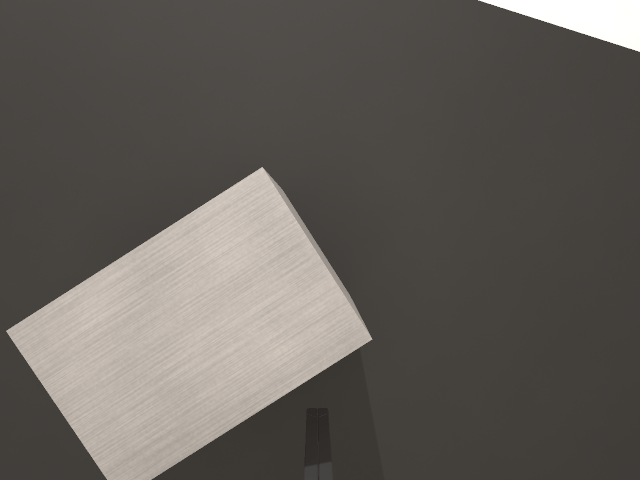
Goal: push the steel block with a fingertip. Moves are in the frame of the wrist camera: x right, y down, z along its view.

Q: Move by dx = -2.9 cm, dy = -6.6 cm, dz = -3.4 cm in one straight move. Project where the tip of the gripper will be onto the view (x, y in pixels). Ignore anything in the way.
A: (221, 249)

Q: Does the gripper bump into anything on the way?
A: Yes
